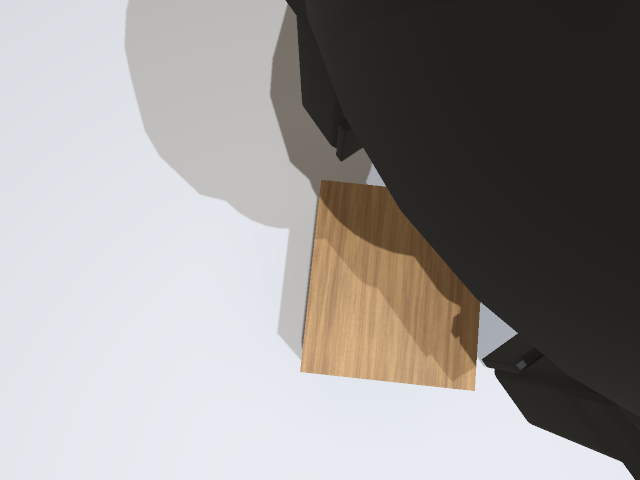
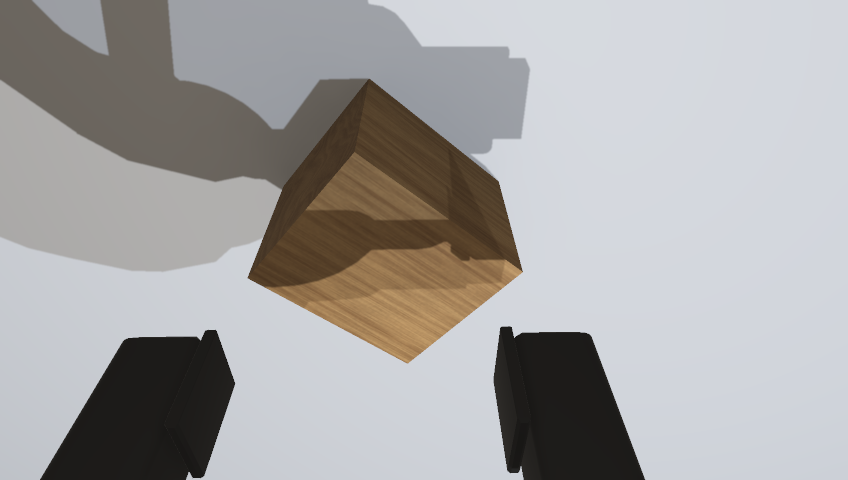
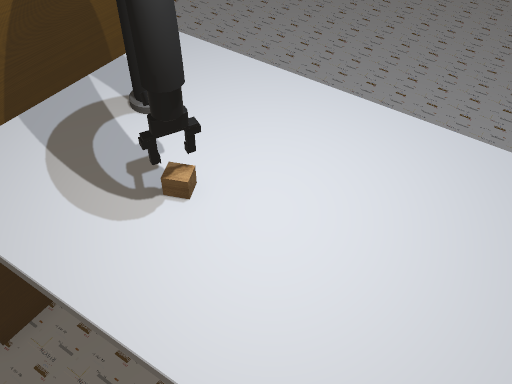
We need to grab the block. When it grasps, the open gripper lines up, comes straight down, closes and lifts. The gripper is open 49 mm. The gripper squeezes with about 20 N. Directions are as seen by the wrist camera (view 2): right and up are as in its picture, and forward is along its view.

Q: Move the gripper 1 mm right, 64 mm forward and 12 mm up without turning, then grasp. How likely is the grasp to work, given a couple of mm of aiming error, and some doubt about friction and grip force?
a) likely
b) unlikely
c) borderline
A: b

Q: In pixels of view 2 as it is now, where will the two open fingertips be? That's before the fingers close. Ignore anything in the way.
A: (310, 268) and (469, 267)

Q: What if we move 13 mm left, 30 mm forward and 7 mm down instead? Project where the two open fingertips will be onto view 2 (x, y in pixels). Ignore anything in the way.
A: (221, 354) and (424, 352)

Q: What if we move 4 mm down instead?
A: (227, 379) and (496, 376)
